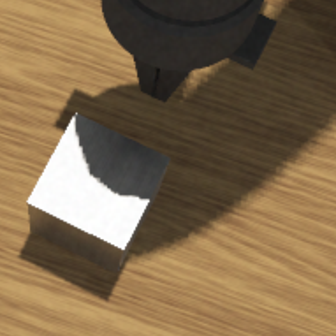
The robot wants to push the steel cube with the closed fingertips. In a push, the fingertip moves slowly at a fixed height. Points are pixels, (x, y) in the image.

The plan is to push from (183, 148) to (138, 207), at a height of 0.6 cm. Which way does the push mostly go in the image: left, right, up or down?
down

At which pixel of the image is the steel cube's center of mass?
(96, 196)

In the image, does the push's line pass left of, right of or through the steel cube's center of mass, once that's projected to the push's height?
Right of it

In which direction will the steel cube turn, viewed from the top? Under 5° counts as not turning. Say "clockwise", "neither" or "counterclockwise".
clockwise
